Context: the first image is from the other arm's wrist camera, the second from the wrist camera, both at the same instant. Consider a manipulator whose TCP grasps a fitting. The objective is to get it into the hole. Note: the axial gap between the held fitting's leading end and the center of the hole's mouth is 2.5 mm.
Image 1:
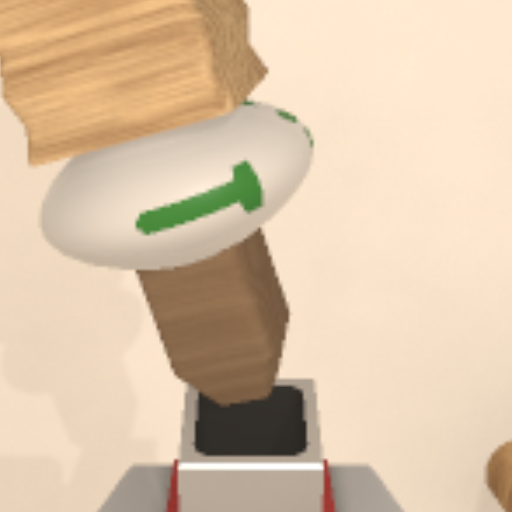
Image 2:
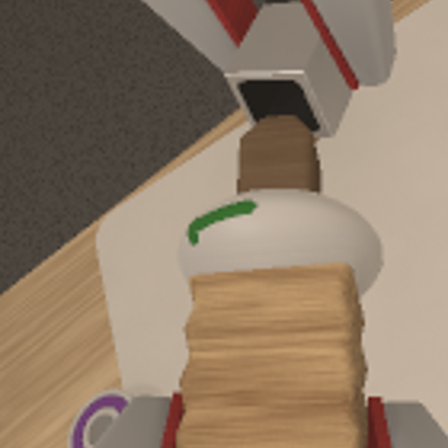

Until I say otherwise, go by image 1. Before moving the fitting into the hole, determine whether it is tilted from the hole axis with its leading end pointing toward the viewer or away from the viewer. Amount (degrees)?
toward, 8°
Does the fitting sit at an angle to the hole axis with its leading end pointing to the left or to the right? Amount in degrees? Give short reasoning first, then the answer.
Leading end at (249, 386)
50 mm back along its center line: (125, 34)
If it were straight, that would be at (248, 25)
The difference has a component of 127.6 px to the left
At about 8.32 px/mm, that's 127.6 / 8.32 = 15.3 mm
Its rear end leans asin(15.3 / 50) = 18° that way, so its leading end points to the right
So: right, 18°
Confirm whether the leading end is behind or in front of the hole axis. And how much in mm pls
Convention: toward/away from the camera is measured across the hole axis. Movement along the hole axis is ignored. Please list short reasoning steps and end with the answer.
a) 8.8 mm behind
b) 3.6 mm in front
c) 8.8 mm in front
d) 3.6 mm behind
Image 1: leading end at (249, 386), hole at (250, 418)
Image 2: leading end at (281, 128), hole at (278, 106)
Let g be the gap along the axis, d the offset away from image 1's camera, and s the offset to the right in image 1
s ≈ -0.2 mm
In image 1 it looks 4.1 mm out along the axis: 0.79 g + 0.61 d = 4.1
In image 2 it looks 2.4 mm across the axis (right is positive): 0.63 d - 0.77 s = 2.4
Solving: g = 2.4 mm, d = 3.6 mm
So: d
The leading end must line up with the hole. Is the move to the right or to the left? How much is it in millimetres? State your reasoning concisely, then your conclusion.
Leading end at (249, 386), hole at (250, 418)
Gap along the axis ≈ 2.5 mm
Pushed straight in, it lands at (249, 402)
Its miss has a component of 1.7 px to the left
Scale that way ≈ 7.39 px/mm
Offset = 1.7 / 7.39 = 0.2 mm
So: right, 0.2 mm
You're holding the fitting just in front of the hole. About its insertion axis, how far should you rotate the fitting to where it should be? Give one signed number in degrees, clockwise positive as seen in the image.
-11°
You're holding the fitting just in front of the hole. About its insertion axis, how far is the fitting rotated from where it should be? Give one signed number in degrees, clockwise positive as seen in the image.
+11°
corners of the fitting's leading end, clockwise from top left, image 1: (230, 377), (279, 368), (269, 397), (217, 406)
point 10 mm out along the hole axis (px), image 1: (250, 354)
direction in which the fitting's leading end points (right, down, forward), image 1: [0.31, 0.93, 0.22]
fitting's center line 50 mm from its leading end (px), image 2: (278, 362)
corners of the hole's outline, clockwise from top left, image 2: (233, 81), (298, 79), (322, 132), (260, 132)
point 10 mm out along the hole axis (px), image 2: (260, 142)
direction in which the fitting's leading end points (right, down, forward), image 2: [0.03, -0.74, 0.67]
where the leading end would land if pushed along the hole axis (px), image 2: (285, 119)
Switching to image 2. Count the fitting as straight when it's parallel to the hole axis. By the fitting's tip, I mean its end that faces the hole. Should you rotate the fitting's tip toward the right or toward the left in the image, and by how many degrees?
Toward the right, 19°
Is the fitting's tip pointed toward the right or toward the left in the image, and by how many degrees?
Toward the left, 19°
